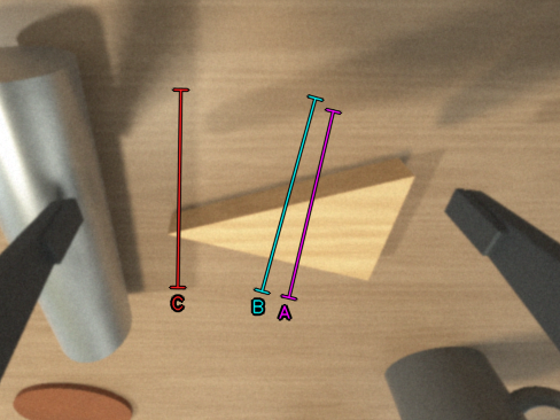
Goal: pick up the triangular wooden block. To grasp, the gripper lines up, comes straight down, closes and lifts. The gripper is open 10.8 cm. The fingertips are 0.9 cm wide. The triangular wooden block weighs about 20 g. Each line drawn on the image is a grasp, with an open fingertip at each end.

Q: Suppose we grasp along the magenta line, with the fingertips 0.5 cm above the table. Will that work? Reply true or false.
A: true
